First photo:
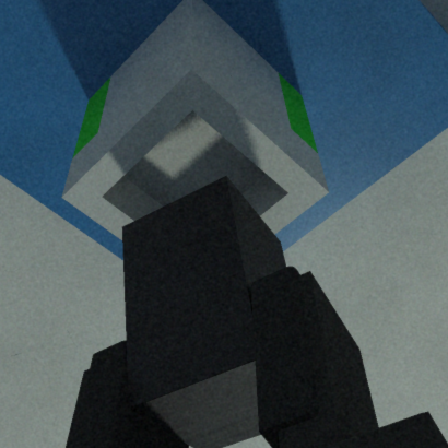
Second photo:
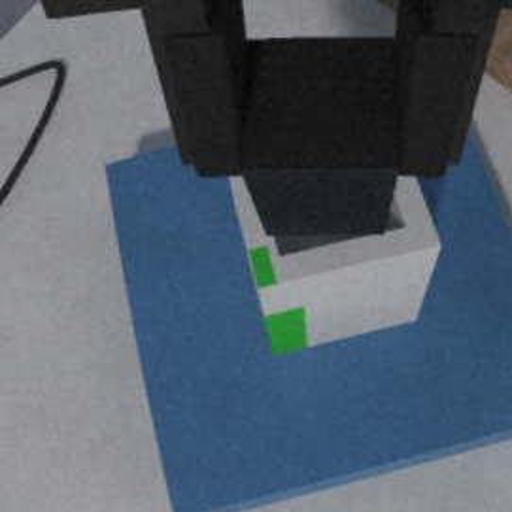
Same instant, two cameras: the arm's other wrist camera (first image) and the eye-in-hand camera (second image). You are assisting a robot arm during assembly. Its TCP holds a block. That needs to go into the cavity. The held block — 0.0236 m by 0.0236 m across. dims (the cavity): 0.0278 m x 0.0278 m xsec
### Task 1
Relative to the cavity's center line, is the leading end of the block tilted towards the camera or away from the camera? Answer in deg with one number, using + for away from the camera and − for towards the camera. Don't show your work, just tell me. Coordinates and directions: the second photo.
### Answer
13
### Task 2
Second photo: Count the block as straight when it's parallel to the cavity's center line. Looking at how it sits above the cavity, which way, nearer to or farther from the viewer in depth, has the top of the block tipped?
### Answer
Toward the viewer
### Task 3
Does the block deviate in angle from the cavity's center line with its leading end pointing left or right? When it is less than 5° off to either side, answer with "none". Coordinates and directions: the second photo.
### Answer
none
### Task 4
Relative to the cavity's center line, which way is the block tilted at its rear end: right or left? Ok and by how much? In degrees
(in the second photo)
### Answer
1° left
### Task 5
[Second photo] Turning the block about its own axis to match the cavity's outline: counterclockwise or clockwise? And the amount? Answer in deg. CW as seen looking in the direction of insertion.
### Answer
15° counterclockwise
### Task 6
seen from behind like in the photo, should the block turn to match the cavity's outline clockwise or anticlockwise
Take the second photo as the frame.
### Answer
anticlockwise
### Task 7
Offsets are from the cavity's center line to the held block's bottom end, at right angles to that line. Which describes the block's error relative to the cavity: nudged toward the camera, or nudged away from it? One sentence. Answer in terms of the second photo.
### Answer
It's nudged toward the camera.
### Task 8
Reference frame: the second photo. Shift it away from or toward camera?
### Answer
Away
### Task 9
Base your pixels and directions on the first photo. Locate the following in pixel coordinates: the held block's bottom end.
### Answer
(203, 234)
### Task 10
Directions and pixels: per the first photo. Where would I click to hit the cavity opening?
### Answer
(194, 194)
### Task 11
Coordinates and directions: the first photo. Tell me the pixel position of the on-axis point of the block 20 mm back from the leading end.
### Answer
(215, 315)
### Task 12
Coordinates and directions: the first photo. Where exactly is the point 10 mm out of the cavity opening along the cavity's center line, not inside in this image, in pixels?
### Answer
(194, 223)
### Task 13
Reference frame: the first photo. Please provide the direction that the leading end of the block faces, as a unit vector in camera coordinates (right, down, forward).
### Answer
[-0.09, -0.74, 0.66]
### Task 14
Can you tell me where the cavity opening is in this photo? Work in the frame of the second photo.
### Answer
(326, 187)
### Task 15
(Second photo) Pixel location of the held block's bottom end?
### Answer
(324, 181)
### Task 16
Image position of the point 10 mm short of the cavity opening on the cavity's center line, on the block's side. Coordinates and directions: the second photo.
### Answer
(326, 162)
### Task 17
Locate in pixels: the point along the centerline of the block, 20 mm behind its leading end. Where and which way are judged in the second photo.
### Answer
(322, 145)
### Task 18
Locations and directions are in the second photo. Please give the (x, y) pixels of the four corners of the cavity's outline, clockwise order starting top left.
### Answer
(250, 152), (369, 126), (406, 227), (279, 256)
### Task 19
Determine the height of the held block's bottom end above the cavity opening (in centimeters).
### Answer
0.90
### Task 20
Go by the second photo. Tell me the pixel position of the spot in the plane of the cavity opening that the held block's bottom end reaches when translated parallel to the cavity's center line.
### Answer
(325, 202)
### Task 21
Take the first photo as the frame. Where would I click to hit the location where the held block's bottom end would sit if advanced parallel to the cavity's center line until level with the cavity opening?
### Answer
(203, 208)
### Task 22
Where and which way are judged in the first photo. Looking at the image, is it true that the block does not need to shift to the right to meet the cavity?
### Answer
Yes
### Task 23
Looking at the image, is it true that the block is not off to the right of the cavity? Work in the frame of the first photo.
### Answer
No
